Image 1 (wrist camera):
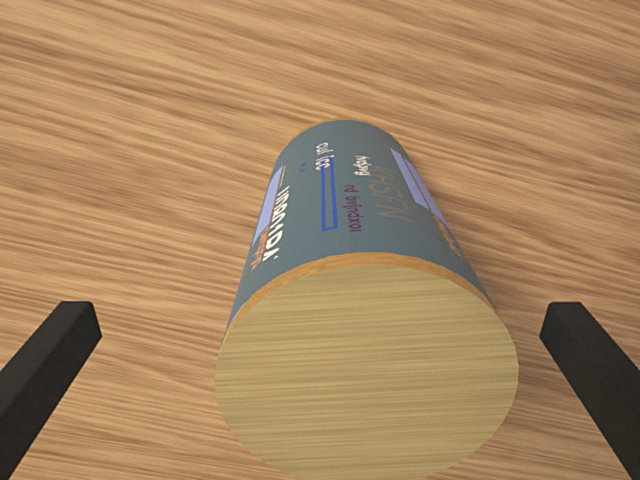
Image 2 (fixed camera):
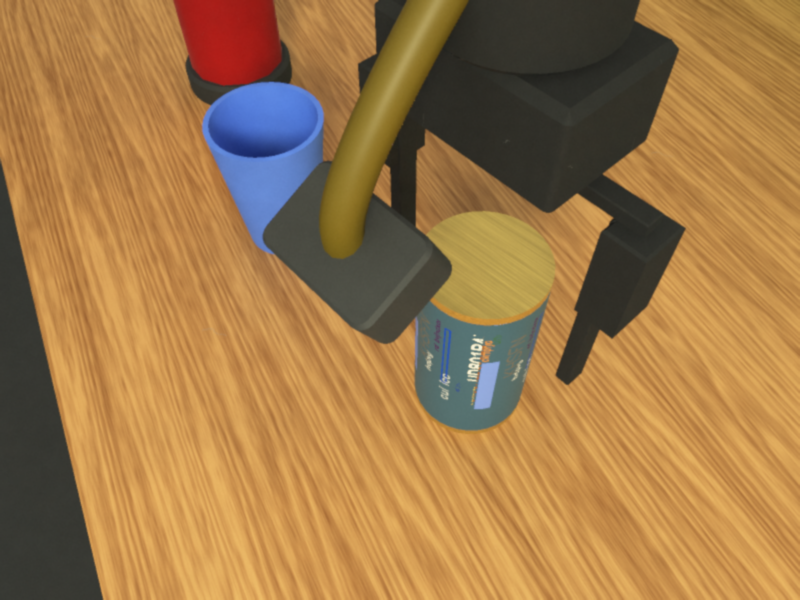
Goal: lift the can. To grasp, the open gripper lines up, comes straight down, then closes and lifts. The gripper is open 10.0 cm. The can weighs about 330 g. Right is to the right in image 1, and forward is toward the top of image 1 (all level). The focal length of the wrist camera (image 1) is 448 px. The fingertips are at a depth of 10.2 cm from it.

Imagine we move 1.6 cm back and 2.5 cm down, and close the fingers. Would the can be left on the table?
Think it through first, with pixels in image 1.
Open fingertips: (149, 308) and (491, 308)
Their height above the table: 8.7 cm
Way in: clear.
The fingers overlap it by 3.5 cm from their tips.
Width at the pads: 6.5 cm
Once gripped, the pads press on it head-on.
Weight: about 330 g
Center of mass: (349, 255), 0.3 cm horizontally from the middle of where it's gripped
The pads can hold that.
Answer: No

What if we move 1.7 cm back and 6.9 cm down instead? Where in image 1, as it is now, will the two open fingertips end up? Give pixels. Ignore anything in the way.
(190, 239) and (452, 239)

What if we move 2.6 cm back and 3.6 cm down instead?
(165, 311) and (473, 312)

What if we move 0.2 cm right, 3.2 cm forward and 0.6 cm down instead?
(87, 174) and (571, 175)

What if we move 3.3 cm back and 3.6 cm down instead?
(170, 328) and (471, 329)

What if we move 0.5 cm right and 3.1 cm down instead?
(163, 249) and (510, 250)

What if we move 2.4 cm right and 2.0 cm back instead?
(214, 381) and (618, 382)

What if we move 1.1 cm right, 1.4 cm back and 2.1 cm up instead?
(123, 439) and (626, 440)
